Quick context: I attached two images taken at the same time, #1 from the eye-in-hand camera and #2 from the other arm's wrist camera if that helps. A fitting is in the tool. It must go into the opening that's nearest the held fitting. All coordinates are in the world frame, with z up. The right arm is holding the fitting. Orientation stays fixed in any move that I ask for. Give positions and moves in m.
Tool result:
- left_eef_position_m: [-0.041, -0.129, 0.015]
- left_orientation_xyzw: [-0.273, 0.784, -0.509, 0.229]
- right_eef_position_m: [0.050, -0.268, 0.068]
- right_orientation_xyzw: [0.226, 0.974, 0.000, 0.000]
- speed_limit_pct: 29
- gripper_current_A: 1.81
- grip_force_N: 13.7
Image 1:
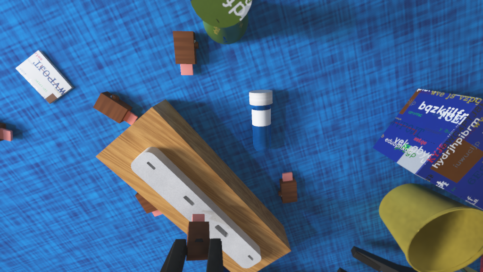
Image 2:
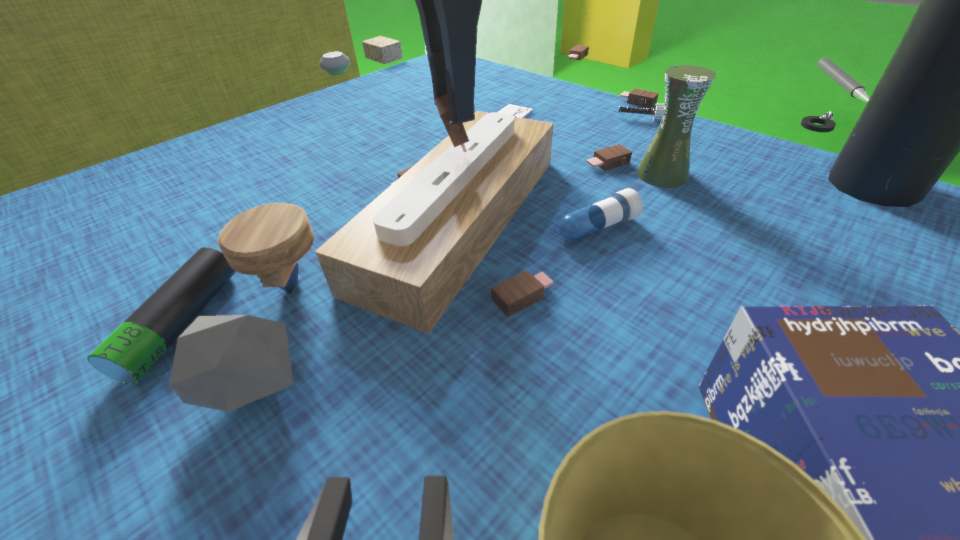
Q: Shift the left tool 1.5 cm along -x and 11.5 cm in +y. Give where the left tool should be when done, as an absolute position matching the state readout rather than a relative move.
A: [-0.056, -0.014, 0.015]
